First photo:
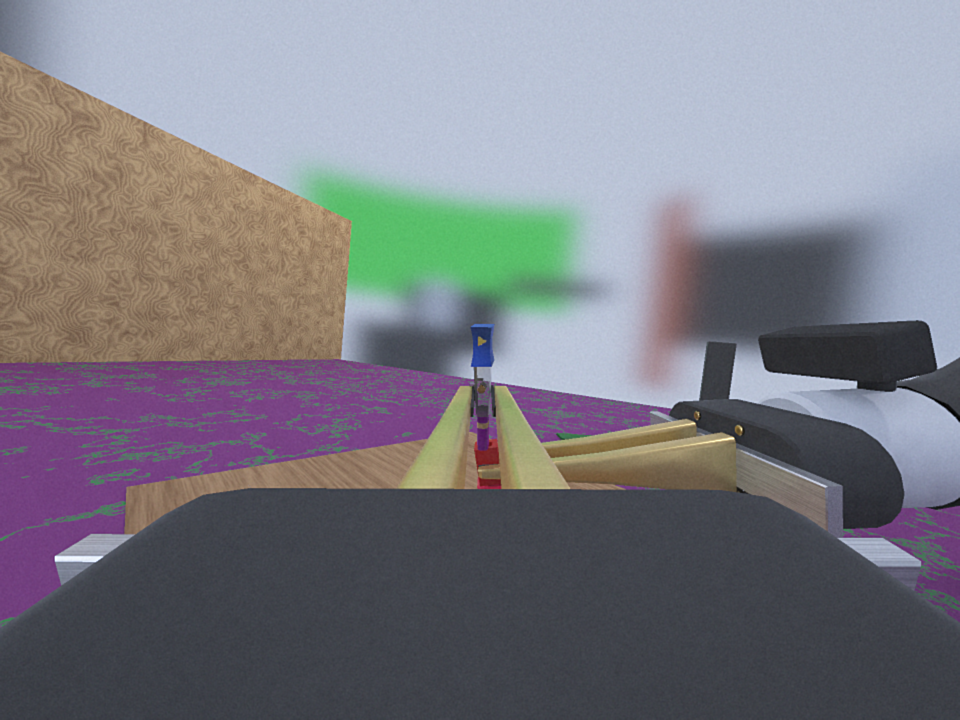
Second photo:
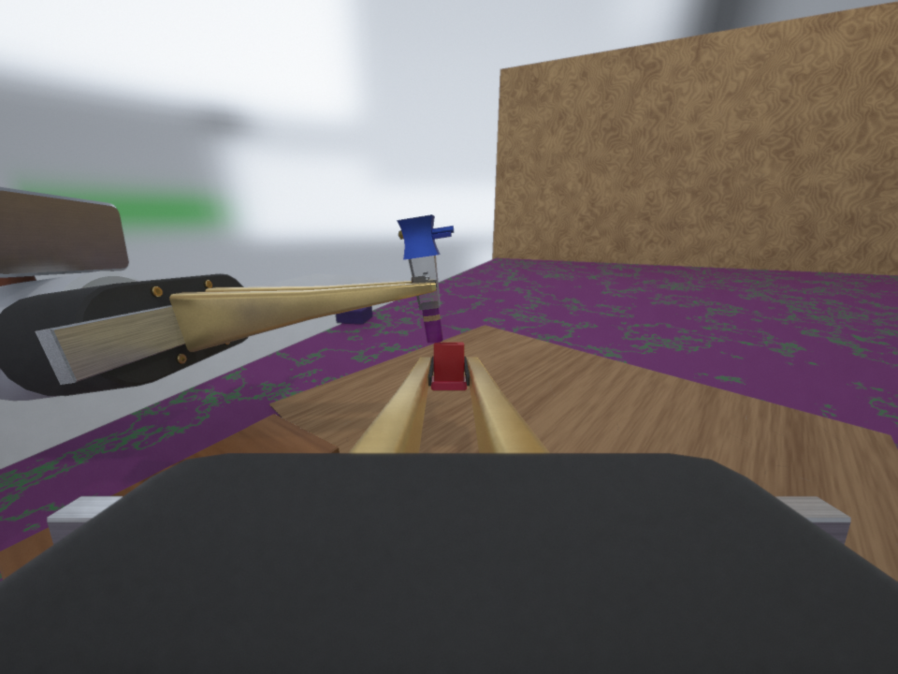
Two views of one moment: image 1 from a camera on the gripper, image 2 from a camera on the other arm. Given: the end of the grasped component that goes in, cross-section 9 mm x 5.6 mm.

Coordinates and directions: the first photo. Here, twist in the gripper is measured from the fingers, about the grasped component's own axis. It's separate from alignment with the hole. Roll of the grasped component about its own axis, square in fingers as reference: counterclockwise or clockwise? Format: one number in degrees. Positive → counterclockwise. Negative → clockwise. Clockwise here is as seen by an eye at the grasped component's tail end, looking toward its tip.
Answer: -6

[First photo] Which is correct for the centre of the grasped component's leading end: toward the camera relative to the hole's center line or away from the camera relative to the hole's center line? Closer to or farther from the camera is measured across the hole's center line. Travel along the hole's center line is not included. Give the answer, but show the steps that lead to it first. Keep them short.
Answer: The first photo: tip at (483, 447), hole at (485, 444)
The second photo: tip at (435, 341), hole at (449, 343)
Let g be the gap along the axis, d the offset away from the first photo's camera, and s the offset to the right in the first photo
s ≈ -1.8 mm
In the first photo it looks -1.2 mm out along the axis: 0.96 g + 0.28 d = -1.2
In the second photo it looks -7.4 mm across the axis (right is positive): 1.0 d + 0.05 s = -7.4
Solving: g = 0.9 mm, d = -7.3 mm
Answer: Toward

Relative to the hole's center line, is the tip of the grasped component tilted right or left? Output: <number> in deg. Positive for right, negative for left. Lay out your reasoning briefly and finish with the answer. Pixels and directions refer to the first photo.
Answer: Tip at (483, 447)
50 mm back along its center line: (483, 353)
If it were straight, that would be at (468, 353)
The difference has a component of 14.6 px right
At about 1.97 px/mm, that's 14.6 / 1.97 = 7.4 mm
Its tail end leans asin(7.4 / 50) = 9° that way, so its tip points left
Answer: -9

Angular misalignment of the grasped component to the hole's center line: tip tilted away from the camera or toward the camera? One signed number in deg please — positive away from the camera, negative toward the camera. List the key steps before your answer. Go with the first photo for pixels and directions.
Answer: If it were straight, the grasped component would be seen about 73° from end-on
It's seen about 65° from end-on
Its tail end leans 73 - 65 = 8° toward the camera, so its tip points away from the camera
Answer: 8

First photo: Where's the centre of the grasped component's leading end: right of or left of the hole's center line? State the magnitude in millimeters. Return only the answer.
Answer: 1.8 mm left

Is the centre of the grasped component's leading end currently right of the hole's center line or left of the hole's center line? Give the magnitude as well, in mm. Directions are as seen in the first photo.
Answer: 1.8 mm left

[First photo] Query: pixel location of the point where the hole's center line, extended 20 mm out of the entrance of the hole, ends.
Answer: (480, 408)

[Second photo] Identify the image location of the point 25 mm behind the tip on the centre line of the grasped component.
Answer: (428, 295)

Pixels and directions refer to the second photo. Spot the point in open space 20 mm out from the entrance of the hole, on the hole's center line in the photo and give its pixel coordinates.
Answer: (449, 306)

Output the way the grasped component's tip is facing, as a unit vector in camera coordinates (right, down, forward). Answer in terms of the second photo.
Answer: [0.14, 0.96, 0.25]

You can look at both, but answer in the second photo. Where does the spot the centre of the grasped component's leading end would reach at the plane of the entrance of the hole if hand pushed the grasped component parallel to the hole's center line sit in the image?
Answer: (435, 343)

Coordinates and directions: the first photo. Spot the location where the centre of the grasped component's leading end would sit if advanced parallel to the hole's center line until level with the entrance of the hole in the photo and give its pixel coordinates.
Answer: (483, 448)

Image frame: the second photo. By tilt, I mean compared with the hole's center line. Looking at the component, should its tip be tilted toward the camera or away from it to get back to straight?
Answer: toward

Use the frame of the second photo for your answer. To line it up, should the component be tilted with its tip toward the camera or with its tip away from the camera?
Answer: Tilt it 9° with its tip toward the camera.
